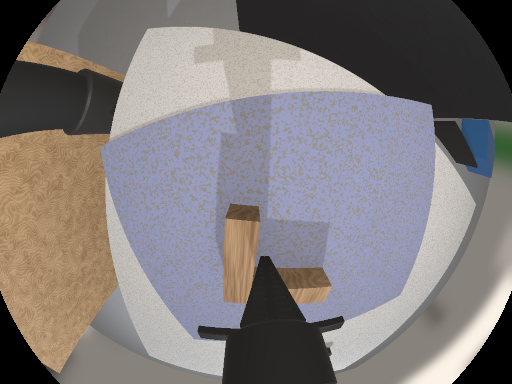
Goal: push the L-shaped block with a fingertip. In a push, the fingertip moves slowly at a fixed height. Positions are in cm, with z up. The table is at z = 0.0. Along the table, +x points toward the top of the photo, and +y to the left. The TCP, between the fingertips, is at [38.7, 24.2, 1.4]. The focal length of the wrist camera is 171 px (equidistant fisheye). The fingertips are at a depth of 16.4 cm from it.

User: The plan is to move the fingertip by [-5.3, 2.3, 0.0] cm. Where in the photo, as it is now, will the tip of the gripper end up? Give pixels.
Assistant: [243, 291]

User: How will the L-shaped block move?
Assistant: It slides, and turns counterclockwise by about 5° (seen from above).
